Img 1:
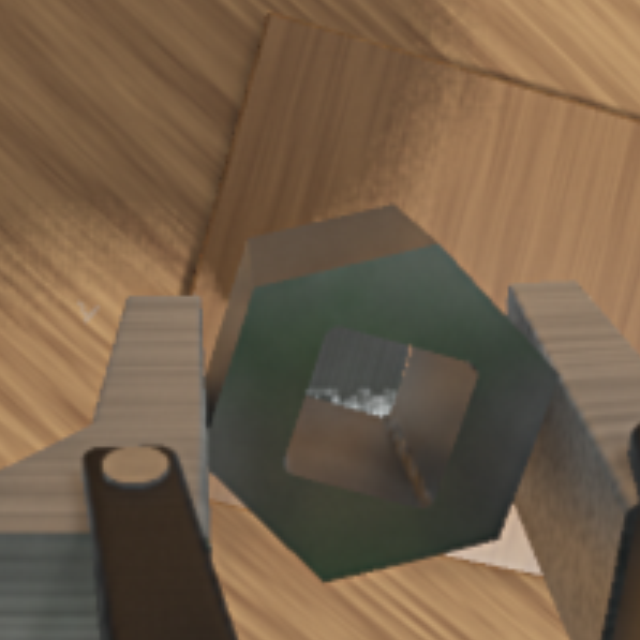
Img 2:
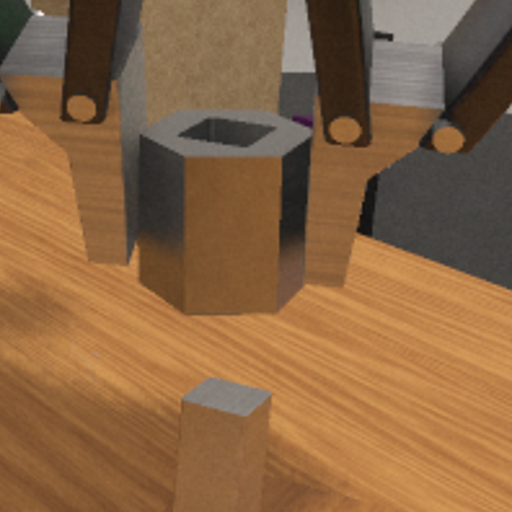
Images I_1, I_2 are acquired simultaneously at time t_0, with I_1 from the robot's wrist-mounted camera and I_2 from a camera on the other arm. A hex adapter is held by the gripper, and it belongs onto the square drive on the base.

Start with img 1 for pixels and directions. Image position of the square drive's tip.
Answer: (349, 370)
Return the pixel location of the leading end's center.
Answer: (348, 343)
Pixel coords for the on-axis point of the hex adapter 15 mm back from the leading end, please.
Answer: (364, 380)
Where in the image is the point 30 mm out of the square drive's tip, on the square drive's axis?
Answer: (394, 408)
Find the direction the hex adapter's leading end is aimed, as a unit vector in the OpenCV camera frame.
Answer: [-0.01, -0.04, 1.00]
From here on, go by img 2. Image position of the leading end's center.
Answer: (224, 282)
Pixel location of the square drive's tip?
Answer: (227, 395)
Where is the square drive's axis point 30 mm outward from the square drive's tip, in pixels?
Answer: (242, 233)
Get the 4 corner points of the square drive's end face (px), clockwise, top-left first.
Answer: (179, 399), (210, 376), (273, 392), (246, 416)
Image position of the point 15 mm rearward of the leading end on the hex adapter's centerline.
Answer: (226, 202)
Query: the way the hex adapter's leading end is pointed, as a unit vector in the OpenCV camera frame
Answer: [-0.01, 0.92, 0.40]
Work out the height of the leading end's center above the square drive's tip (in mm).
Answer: 19.2 mm
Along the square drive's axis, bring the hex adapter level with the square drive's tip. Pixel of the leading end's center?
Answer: (215, 382)
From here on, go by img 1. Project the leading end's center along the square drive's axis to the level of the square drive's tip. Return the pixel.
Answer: (325, 327)
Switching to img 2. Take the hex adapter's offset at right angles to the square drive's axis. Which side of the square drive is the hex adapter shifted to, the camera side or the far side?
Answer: The far side, 5.6 mm.
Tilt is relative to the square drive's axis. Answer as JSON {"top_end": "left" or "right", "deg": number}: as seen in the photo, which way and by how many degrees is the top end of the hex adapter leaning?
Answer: {"top_end": "left", "deg": 3}
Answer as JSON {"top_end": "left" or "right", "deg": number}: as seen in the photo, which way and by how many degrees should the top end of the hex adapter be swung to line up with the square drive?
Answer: {"top_end": "right", "deg": 3}
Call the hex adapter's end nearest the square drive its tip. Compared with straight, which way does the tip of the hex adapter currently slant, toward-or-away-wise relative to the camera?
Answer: Away from the camera
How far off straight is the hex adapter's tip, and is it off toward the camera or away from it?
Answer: 7°, away from the camera
